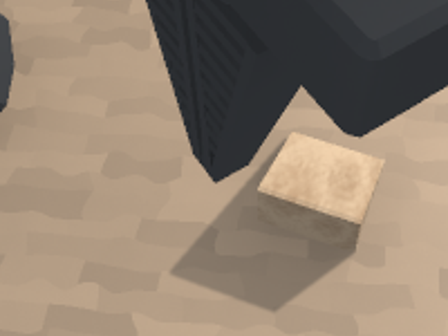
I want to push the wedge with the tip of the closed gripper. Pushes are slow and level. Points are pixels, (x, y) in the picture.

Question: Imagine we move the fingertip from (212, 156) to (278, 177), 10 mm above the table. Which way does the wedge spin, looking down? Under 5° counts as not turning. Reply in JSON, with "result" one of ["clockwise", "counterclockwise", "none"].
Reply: {"result": "none"}
